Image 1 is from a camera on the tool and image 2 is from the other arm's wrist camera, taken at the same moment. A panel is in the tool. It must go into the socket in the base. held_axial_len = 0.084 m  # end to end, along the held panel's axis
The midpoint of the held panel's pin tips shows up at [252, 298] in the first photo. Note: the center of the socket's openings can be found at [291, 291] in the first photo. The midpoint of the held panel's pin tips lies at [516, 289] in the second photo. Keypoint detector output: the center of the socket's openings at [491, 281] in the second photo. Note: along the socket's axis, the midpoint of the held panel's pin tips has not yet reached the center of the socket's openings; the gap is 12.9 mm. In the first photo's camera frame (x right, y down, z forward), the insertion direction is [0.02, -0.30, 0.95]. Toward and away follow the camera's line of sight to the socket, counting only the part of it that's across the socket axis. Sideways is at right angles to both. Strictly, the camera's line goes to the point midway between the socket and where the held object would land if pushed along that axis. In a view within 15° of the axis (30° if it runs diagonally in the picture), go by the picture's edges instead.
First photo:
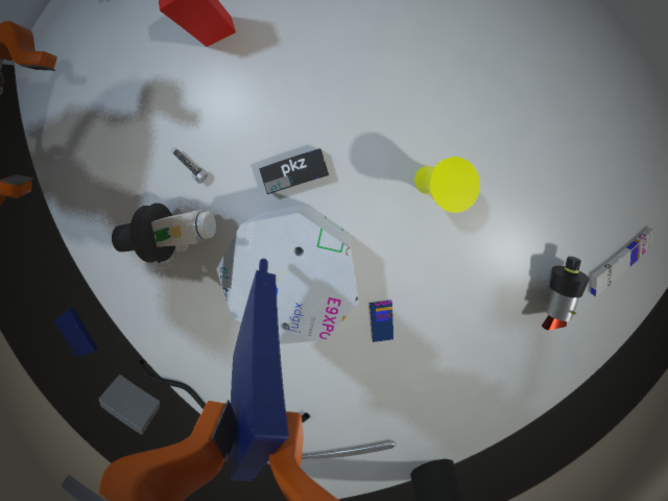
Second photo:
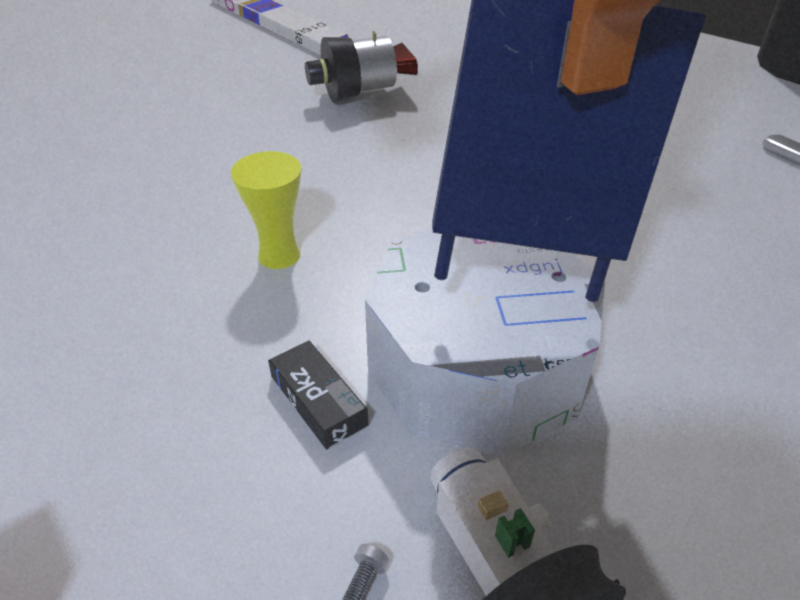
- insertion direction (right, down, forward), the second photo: [0.00, 0.73, 0.69]
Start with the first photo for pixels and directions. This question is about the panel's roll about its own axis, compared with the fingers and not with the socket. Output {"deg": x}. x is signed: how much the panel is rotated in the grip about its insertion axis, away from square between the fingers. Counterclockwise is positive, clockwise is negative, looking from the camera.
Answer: {"deg": -24}
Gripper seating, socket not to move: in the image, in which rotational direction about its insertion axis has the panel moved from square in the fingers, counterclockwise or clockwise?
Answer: Clockwise
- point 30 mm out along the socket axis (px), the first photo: [280, 320]
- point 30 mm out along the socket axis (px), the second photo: [500, 209]
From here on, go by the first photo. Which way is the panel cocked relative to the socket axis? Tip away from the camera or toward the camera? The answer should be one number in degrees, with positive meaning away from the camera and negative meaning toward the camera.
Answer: -5
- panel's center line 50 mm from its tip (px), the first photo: [249, 381]
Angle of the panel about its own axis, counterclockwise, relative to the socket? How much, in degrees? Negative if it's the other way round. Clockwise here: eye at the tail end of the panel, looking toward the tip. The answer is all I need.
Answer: -9
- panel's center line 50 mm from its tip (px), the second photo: [556, 127]
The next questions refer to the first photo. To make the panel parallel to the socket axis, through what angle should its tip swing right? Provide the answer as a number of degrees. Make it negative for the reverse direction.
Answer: 18
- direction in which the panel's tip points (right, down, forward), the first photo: [-0.20, -0.50, 0.84]
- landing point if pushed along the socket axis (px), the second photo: [511, 318]
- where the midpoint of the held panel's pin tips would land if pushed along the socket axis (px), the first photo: [258, 288]
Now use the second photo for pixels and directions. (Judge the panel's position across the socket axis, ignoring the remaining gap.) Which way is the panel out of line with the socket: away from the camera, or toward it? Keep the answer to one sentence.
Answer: It is out of line toward the camera.
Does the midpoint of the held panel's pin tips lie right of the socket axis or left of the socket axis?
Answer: right
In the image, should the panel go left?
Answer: Yes
